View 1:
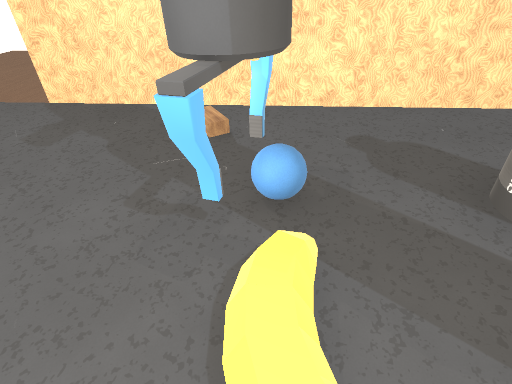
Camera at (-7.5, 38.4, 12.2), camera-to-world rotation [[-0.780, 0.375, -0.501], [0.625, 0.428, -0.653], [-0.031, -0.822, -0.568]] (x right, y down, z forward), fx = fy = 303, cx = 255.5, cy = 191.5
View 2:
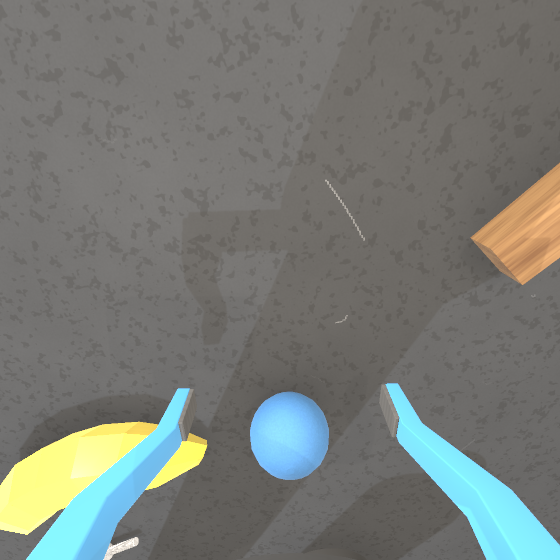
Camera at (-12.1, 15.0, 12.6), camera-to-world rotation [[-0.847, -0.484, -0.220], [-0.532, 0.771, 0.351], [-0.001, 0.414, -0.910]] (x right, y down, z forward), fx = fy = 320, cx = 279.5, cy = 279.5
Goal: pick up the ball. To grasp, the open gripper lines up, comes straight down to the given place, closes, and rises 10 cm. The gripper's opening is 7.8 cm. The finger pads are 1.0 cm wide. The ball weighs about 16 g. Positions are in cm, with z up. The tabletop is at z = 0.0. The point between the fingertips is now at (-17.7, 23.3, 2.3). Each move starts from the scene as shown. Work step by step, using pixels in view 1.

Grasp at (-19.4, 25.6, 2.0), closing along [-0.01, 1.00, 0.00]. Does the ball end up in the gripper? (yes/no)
Open fingertips: (244, 148) and (326, 193)
Their height above the table: 2.0 cm
Way in: clear.
The fingers overlap it by 1.7 cm from their tips.
Width at the pads: 3.6 cm
Once gripped, the pads press on it about 10° from head-on.
Weight: about 16 g
Center of mass: (278, 171), 0.2 cm horizontally from the middle of where it's gripped
The pads can hold that.
Answer: yes

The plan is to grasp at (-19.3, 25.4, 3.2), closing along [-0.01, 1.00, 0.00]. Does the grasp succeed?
Open fingertips: (240, 133) and (324, 174)
Their height above the table: 3.2 cm
Way in: clear.
The fingers overlap it by 0.5 cm from their tips.
They meet a corner or a slope.
That's too steep for friction to hold.
Answer: No

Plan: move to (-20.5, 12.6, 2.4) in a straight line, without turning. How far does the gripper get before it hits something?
Path of the gripper's tip: (238, 161) to (196, 110)
Height above the table: 2.3 cm to 2.4 cm
Nothing is in the way.
Answer: All the way
